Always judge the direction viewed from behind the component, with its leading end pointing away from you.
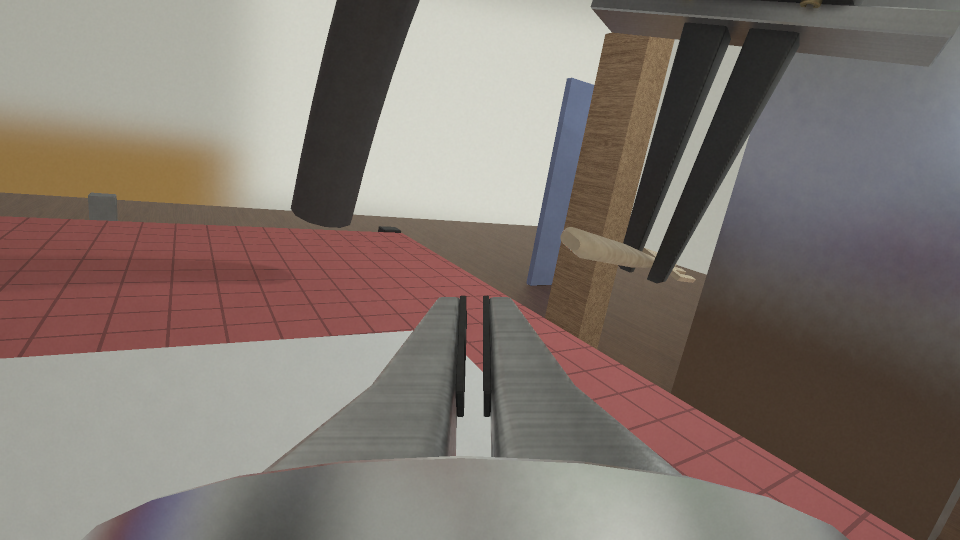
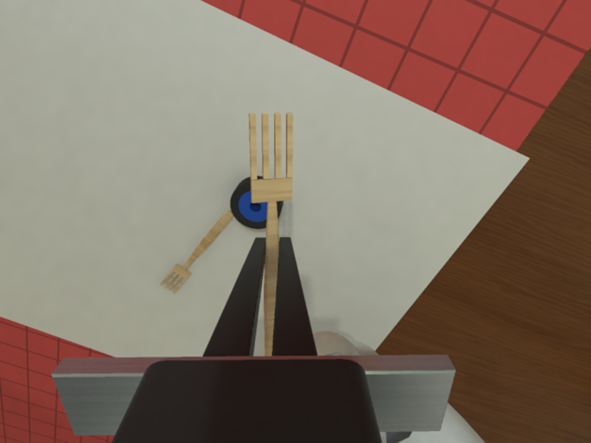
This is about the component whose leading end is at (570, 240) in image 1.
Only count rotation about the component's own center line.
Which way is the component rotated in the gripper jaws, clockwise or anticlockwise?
anticlockwise
